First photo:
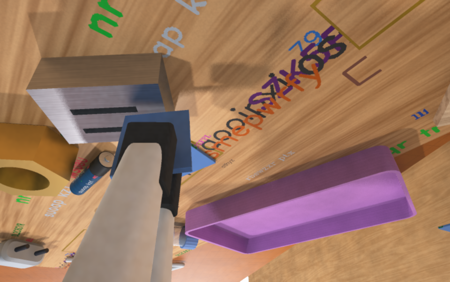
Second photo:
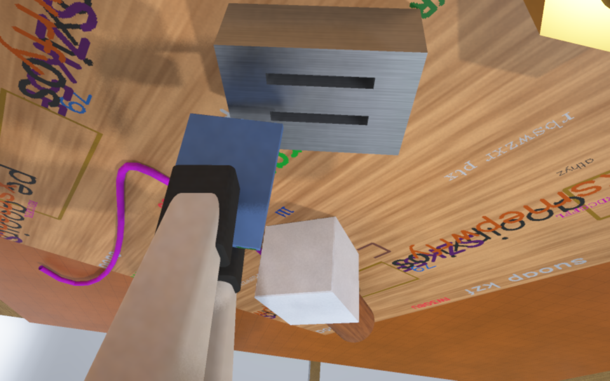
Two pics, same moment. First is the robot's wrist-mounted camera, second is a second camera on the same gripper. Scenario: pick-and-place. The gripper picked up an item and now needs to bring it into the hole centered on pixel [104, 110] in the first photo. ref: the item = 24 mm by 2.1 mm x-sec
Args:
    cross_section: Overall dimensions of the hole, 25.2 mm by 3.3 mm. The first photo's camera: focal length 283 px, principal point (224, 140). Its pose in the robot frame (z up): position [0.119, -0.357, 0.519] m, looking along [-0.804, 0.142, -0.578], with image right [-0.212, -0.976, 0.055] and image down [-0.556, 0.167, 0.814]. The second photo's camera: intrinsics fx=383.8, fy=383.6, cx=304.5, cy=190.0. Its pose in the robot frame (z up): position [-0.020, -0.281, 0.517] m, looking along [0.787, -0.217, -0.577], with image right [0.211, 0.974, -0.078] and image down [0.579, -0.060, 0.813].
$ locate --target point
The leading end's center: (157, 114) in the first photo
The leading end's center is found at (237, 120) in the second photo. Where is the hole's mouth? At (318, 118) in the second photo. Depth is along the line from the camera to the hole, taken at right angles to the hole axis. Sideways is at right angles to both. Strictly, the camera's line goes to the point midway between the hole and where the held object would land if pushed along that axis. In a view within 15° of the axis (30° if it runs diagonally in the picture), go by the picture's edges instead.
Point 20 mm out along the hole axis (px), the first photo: (93, 154)
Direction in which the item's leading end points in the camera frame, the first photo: [-0.13, -0.62, 0.77]
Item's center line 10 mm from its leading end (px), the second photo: (228, 155)
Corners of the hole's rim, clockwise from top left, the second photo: (269, 111), (368, 116), (367, 125), (270, 120)
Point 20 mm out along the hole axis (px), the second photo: (313, 180)
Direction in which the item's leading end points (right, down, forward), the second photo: [0.15, -0.93, 0.33]
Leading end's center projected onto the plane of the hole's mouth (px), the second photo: (238, 112)
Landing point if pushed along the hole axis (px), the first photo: (158, 109)

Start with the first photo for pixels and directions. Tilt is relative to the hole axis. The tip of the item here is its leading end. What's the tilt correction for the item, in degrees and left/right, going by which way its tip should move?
1.7° left

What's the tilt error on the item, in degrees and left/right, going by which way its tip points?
1.7° right

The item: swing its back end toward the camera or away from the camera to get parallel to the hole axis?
Away
